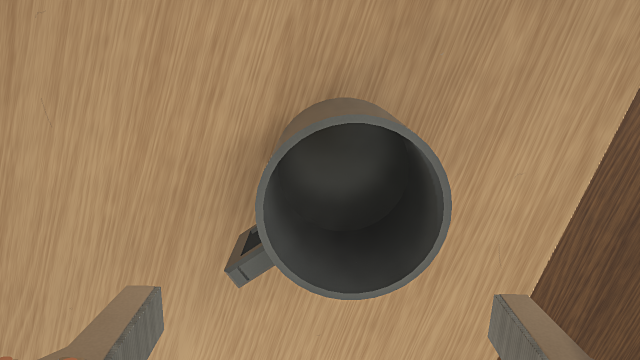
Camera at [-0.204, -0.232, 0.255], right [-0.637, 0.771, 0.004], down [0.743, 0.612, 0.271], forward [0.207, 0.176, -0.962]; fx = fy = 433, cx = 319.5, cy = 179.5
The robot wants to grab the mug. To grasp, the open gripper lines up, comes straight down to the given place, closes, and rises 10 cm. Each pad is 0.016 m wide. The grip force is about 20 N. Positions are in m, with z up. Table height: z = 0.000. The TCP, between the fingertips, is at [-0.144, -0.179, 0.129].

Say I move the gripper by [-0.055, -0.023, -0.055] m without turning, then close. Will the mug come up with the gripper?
No
